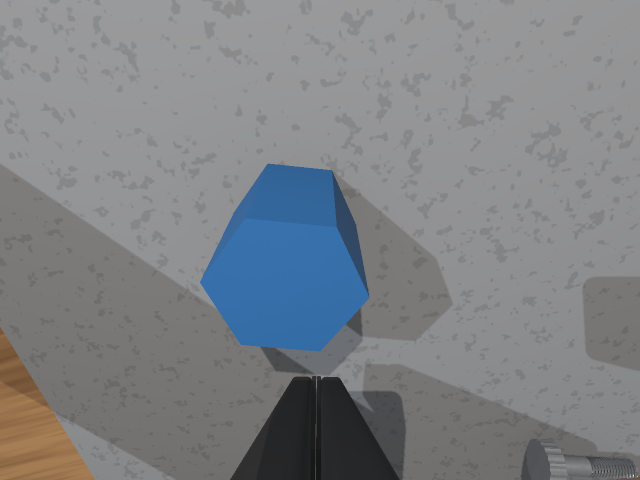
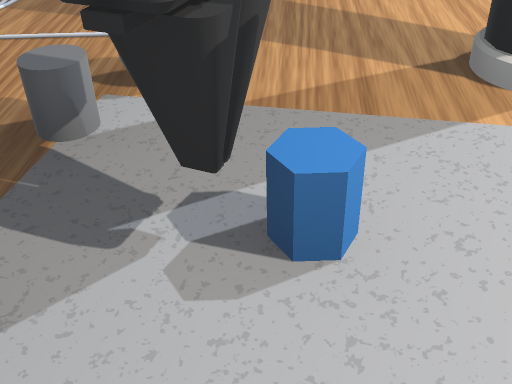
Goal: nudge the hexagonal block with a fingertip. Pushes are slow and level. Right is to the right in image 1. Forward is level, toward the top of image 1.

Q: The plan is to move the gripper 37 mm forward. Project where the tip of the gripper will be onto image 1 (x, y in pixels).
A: [315, 295]

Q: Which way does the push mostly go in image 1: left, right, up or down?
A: up

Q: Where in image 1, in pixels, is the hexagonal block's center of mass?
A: [291, 248]

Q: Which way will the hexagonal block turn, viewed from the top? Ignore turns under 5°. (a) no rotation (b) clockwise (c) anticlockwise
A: c
